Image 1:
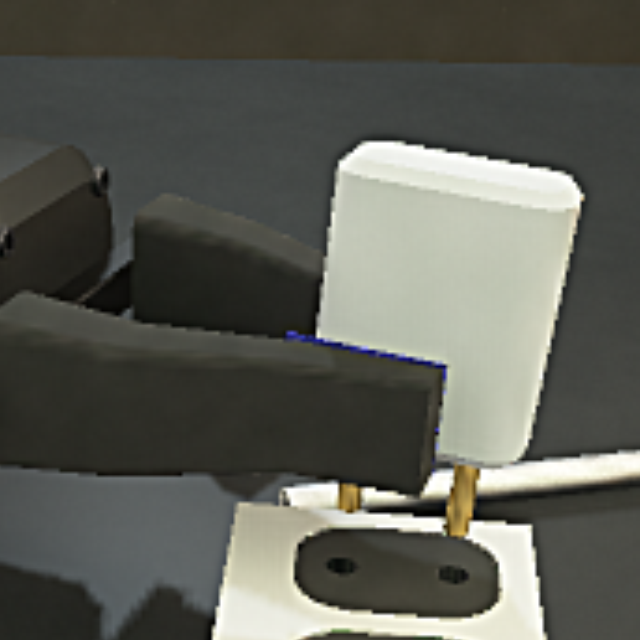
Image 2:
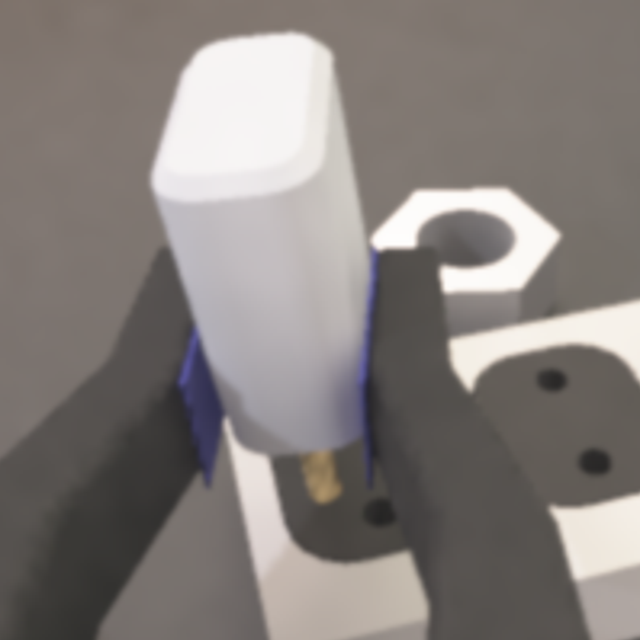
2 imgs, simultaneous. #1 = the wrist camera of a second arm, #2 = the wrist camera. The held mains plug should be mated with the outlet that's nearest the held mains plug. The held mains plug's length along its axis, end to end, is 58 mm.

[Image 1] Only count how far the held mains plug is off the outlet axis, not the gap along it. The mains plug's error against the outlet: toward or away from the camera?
Away
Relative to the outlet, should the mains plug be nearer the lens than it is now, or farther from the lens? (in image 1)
Nearer
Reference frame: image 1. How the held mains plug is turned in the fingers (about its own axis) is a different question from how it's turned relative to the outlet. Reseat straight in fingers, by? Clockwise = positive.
+3°
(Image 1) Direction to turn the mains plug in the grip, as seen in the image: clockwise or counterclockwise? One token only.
clockwise
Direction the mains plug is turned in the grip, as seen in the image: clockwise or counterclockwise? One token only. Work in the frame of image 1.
counterclockwise
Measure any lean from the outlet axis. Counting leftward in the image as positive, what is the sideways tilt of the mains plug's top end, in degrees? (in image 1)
-3°
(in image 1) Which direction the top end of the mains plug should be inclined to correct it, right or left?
It should be inclined to the left.
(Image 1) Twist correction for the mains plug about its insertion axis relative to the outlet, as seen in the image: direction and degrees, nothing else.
counterclockwise 14°
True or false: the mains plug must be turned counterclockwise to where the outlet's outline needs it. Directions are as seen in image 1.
True
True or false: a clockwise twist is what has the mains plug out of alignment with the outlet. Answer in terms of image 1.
True
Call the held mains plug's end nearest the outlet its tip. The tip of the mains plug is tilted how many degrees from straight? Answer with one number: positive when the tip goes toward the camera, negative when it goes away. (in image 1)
+5°
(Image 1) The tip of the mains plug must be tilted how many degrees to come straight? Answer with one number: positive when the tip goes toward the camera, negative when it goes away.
-5°
